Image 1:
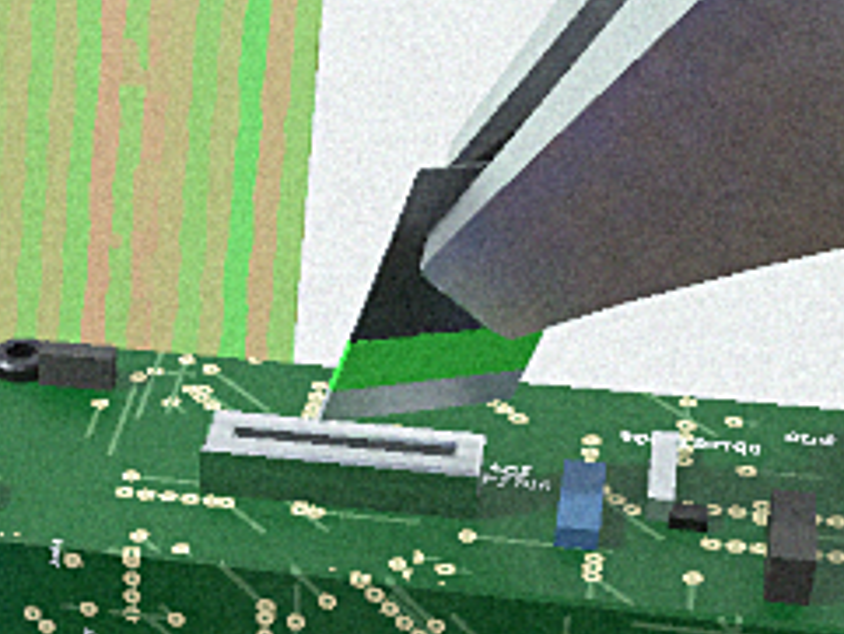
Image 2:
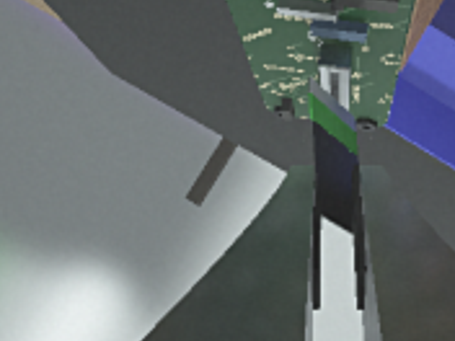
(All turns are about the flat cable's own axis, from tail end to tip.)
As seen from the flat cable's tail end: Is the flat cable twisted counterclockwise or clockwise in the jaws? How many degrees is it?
counterclockwise, 32°
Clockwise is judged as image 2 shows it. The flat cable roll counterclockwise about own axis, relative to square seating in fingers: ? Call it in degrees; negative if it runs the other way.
32
